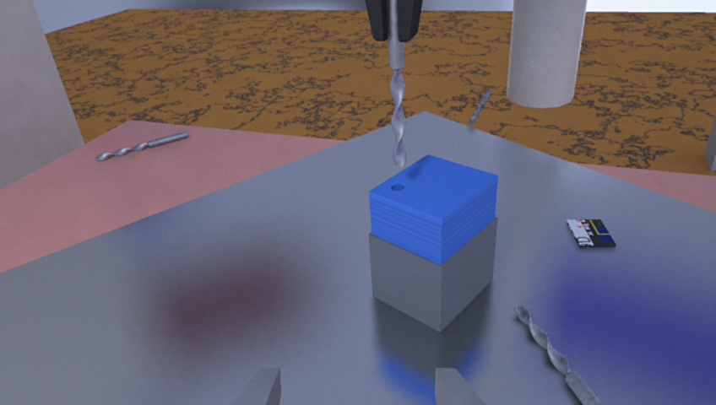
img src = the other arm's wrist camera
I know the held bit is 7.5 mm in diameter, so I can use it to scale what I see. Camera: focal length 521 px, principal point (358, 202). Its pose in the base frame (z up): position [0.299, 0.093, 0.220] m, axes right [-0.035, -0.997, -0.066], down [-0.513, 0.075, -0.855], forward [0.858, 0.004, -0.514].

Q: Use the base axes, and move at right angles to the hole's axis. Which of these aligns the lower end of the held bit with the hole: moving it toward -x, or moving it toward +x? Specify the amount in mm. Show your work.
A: Move to the right ≈ -1.4 mm, along [-0.09, -1.00, 0.00]
Move away from the viewer ≈ 6.8 mm, along [1.00, -0.09, 0.00]
x: -1.4 × -0.09 + 6.8 × 1.0 = 6.9 mm
Answer: 6.9 mm +x

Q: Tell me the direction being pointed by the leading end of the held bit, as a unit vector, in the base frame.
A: [0.00, 0.00, -1.00]

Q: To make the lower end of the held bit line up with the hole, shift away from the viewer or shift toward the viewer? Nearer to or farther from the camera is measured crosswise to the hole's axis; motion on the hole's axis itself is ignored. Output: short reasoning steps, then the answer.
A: Leading end at (399, 164), hole at (397, 187)
Gap along the axis ≈ 17.7 mm
Pushed straight in, it lands at (400, 193)
Its miss has a component of 6.1 px toward the viewer
Scale that way ≈ 0.9 px/mm
Offset = 6.1 / 0.9 = 6.8 mm
Answer: Away

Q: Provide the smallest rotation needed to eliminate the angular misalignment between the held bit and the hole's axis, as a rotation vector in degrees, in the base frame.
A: [0, 0, 0]

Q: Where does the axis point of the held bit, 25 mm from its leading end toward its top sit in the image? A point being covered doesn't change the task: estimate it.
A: (398, 120)

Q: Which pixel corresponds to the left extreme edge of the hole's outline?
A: (390, 187)

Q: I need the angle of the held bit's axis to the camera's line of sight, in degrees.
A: 63

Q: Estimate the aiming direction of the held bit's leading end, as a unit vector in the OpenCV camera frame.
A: [0.07, 0.86, 0.51]

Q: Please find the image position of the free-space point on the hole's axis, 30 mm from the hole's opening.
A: (396, 138)
